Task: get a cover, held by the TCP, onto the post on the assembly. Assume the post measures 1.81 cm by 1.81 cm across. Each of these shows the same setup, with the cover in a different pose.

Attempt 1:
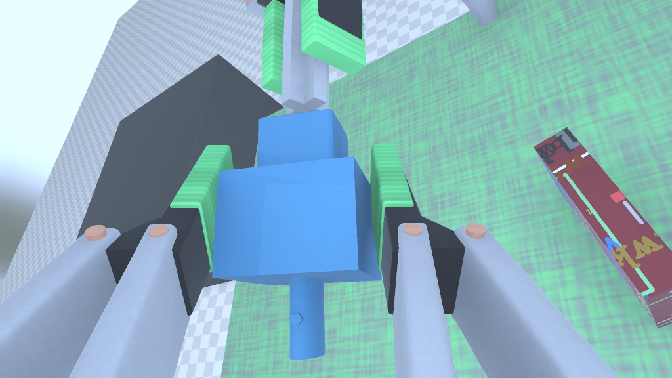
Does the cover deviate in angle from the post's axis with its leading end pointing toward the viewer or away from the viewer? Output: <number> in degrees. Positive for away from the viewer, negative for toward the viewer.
-3
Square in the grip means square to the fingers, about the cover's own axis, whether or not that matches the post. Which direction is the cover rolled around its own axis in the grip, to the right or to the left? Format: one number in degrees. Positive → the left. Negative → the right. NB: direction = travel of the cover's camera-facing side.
13
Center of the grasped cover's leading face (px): [305, 128]

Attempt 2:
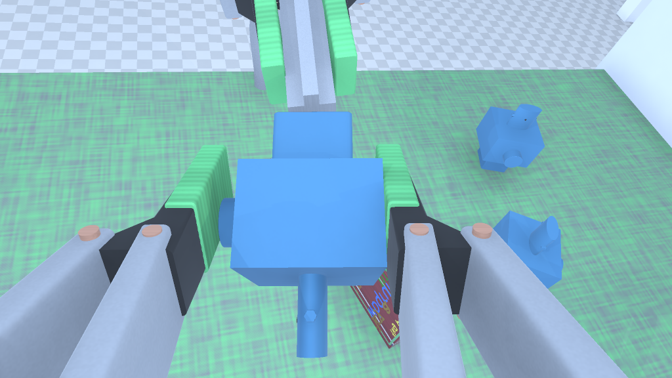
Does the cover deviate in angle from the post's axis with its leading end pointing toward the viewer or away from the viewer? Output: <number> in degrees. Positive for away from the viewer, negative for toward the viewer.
-5
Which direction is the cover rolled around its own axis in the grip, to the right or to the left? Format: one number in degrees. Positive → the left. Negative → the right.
0
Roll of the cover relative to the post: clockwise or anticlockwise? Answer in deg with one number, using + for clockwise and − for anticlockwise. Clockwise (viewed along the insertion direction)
0
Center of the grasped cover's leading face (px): [314, 129]

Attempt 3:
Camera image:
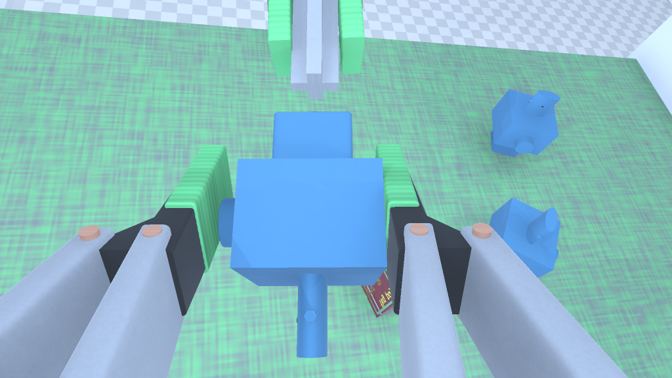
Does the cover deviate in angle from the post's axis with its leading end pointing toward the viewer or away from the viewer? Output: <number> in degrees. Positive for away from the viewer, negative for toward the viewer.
0
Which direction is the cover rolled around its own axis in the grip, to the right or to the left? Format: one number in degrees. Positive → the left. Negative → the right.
0
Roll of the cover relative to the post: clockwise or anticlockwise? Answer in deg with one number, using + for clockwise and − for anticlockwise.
0
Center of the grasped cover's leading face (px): [314, 129]

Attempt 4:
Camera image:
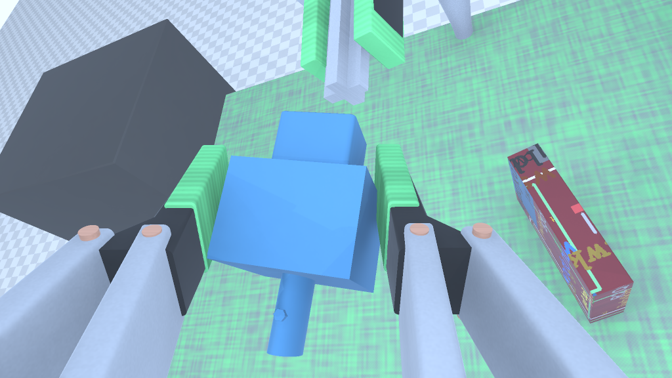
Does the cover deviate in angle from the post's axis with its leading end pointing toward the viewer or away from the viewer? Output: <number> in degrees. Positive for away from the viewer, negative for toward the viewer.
-2
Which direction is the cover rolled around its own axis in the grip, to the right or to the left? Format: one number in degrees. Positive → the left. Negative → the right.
13
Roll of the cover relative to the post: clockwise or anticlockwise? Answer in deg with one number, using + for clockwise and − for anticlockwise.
27
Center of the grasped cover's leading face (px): [326, 128]

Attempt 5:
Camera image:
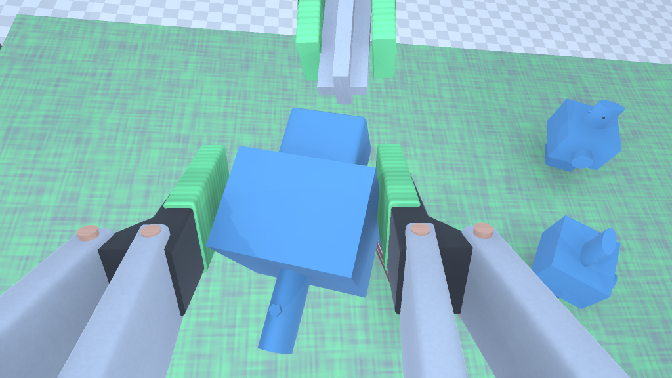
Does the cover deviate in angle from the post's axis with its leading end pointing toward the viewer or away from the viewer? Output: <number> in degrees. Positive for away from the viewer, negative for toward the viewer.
-2
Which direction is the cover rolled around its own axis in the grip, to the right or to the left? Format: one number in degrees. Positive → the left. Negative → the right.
9
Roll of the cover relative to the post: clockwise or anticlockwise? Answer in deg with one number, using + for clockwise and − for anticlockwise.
-3
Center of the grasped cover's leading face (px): [333, 130]

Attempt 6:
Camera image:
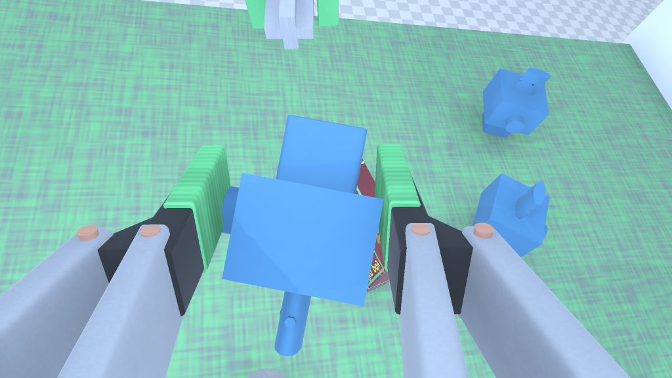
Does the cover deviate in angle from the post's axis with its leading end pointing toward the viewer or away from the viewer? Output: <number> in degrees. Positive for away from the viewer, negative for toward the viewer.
-19
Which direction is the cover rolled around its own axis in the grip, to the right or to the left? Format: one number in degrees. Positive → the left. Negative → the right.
2
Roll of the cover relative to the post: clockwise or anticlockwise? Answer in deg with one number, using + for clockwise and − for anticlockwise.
0
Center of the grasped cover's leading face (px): [329, 127]
